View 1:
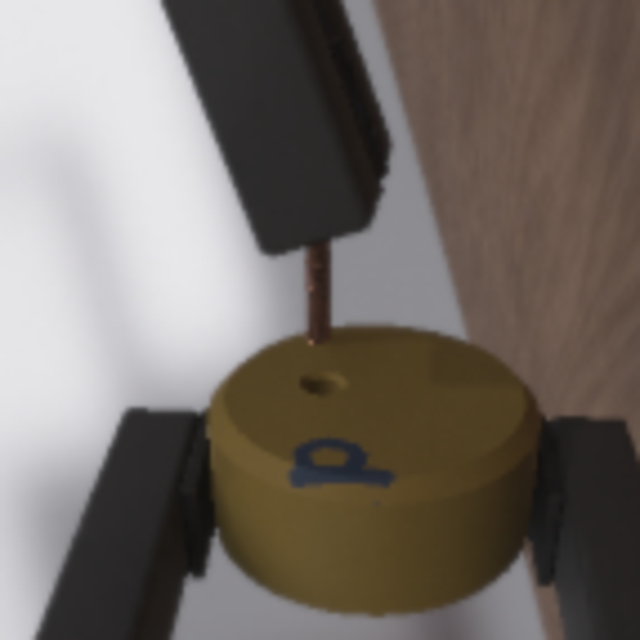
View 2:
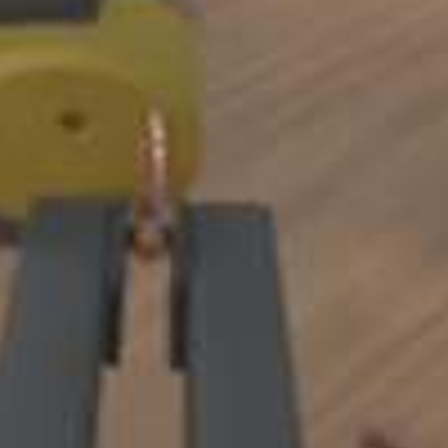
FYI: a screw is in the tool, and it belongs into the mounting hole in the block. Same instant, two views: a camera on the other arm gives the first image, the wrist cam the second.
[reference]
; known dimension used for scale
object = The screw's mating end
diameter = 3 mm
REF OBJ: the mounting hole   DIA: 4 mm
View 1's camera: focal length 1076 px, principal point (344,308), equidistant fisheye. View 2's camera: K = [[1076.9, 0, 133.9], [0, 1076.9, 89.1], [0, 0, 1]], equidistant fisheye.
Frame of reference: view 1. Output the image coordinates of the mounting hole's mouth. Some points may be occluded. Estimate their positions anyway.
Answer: (323,383)
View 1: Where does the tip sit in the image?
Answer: (318,338)
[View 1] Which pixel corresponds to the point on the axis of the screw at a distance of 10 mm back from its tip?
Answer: (318,259)
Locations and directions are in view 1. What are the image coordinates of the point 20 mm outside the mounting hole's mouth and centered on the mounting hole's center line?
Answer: (322,209)
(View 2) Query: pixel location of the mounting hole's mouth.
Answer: (75,126)
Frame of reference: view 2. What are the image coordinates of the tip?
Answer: (154,120)
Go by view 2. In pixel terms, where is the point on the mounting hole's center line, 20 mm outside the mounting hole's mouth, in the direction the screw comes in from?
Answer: (61,253)
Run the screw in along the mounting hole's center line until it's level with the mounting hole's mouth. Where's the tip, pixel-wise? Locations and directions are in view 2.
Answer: (154,119)
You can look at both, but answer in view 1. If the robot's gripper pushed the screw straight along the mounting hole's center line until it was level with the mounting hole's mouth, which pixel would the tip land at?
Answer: (318,339)
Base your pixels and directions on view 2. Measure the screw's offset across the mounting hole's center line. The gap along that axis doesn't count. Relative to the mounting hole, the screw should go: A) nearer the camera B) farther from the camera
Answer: B
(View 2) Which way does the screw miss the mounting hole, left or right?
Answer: right
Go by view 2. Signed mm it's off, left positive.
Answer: -10.0 mm
